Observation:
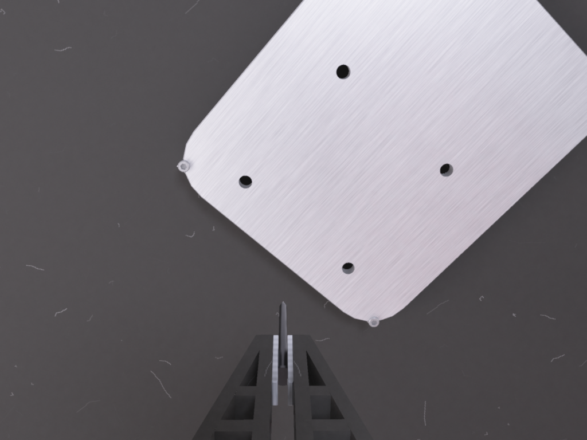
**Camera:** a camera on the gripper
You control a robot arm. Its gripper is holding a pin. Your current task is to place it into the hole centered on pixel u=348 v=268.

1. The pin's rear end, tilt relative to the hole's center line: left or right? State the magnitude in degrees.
0.0 degrees
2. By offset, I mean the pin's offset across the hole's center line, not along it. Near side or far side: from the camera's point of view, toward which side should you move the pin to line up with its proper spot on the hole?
Far side
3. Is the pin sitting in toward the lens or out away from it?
in
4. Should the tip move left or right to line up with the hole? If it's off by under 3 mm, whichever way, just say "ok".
Right
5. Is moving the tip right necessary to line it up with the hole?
Yes
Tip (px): (283, 301)
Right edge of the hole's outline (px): (354, 267)
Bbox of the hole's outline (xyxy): [342, 262, 354, 274]
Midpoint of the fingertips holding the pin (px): (282, 345)
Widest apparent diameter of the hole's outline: 13 px
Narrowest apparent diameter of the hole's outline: 12 px
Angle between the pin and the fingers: 0.3 degrees
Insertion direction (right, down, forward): [-0.02, -0.32, 0.95]
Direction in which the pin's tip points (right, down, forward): [-0.02, -0.32, 0.95]
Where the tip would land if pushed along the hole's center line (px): (283, 256)
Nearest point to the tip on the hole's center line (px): (361, 315)
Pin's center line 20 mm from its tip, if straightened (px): (282, 333)
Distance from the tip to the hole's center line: 27.1 mm
